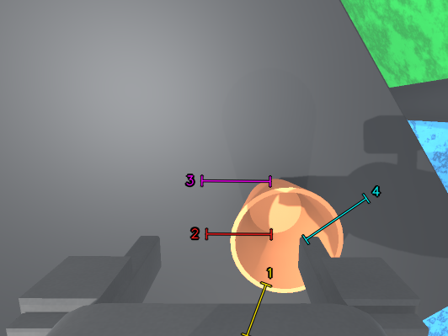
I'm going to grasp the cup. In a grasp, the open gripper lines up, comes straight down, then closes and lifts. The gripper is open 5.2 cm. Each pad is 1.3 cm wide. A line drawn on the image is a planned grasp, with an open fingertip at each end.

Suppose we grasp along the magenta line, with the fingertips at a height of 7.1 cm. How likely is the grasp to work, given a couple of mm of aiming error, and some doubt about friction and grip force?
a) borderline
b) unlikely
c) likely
b
